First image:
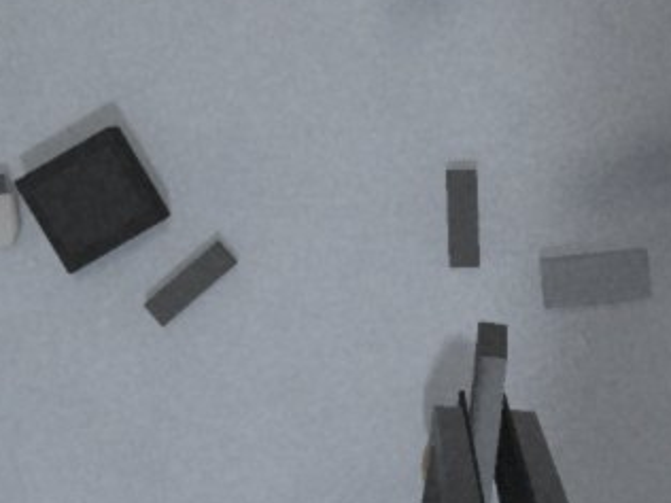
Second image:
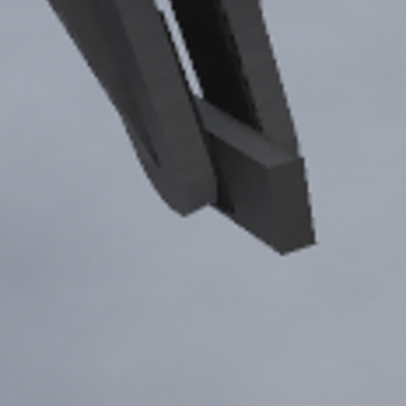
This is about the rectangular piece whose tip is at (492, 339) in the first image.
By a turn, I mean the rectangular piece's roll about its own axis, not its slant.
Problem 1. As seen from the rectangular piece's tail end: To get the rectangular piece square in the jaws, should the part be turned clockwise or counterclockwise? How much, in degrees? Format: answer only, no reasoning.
Clockwise, 9 deg
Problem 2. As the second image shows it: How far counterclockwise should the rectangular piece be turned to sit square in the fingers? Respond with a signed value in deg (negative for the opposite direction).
9
